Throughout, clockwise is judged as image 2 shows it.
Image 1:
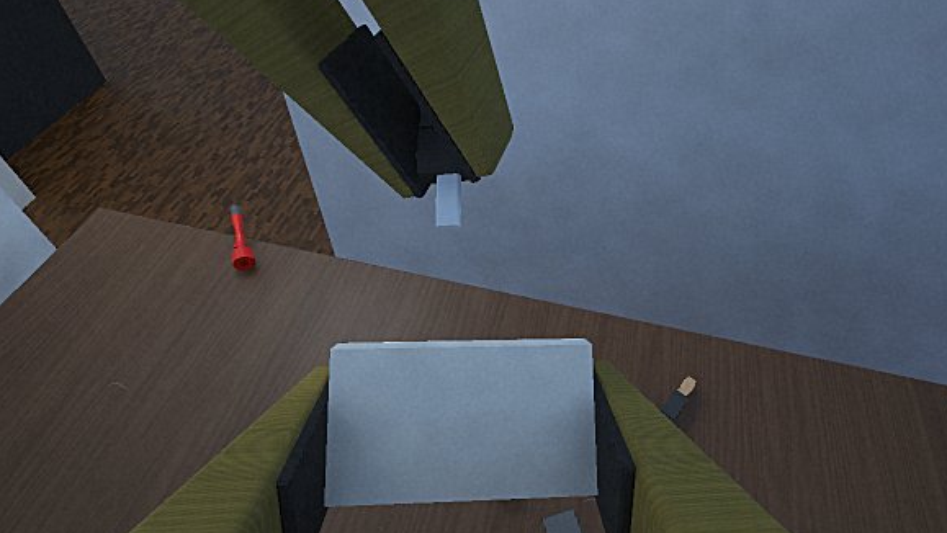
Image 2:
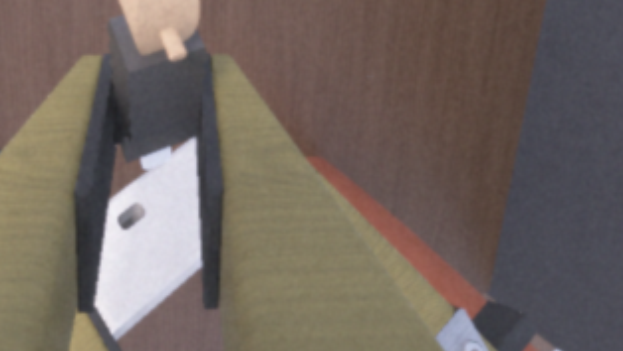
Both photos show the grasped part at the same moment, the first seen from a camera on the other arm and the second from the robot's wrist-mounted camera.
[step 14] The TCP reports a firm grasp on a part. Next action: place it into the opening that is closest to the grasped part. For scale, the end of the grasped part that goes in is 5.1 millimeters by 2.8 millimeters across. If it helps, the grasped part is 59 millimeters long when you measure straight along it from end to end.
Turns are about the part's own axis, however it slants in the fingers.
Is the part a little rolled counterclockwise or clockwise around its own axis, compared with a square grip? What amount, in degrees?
counterclockwise, 21°
